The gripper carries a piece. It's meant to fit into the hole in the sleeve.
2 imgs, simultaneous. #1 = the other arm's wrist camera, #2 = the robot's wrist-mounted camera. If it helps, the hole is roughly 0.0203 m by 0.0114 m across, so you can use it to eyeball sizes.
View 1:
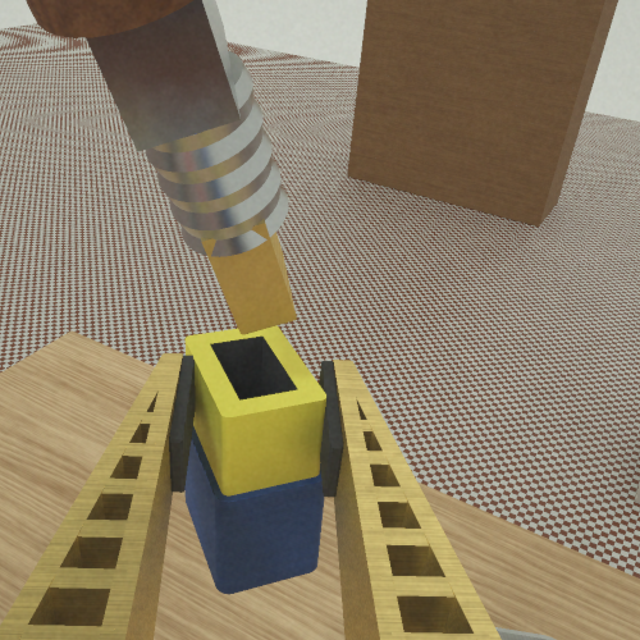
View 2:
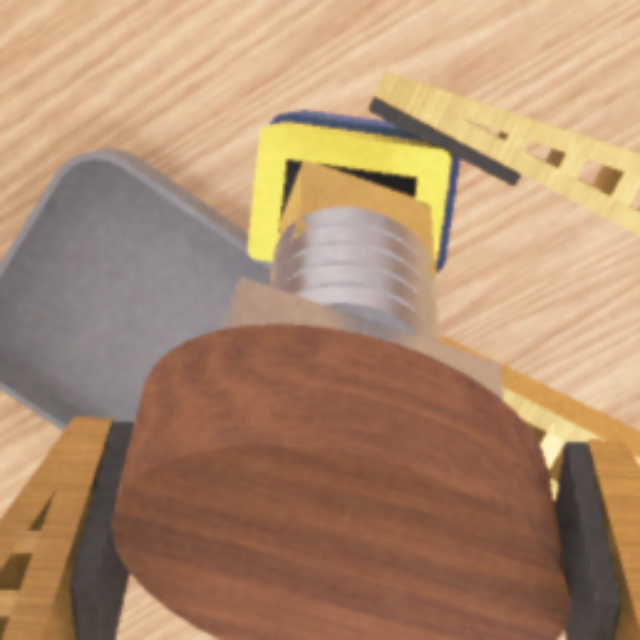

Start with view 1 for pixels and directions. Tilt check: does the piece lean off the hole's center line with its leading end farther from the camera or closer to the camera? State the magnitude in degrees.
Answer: farther, 13.5°
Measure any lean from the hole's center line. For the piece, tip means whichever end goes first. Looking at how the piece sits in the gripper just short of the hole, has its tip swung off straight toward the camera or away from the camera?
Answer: Its tip has swung 13.5° away from the camera.
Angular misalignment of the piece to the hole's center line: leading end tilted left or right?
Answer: right
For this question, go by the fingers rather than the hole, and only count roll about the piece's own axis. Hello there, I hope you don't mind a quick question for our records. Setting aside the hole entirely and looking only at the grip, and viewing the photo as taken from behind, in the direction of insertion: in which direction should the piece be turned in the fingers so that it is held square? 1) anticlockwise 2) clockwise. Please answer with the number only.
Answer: 1
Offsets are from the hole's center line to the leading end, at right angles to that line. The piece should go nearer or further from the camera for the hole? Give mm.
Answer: Further, 2.0 mm.
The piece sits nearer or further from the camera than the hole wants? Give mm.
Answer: Nearer, 2.0 mm.
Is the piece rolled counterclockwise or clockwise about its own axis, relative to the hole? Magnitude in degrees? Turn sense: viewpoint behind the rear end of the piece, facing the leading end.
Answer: clockwise, 14.4°
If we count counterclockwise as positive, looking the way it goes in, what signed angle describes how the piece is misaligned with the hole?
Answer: -14.4°
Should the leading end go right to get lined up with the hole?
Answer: no
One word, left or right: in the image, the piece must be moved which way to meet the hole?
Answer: left
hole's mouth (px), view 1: (252, 365)
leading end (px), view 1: (264, 294)
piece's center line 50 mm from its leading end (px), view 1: (158, 8)
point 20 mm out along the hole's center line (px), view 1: (254, 272)
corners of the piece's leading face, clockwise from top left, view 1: (235, 271), (283, 257), (296, 320), (243, 335)
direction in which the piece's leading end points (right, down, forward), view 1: [0.25, 0.66, 0.71]
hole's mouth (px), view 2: (347, 205)
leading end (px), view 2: (355, 210)
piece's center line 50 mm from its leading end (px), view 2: (350, 415)
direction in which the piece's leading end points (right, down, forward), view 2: [-0.01, -0.61, 0.79]
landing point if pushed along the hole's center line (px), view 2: (364, 200)
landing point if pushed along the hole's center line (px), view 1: (261, 371)
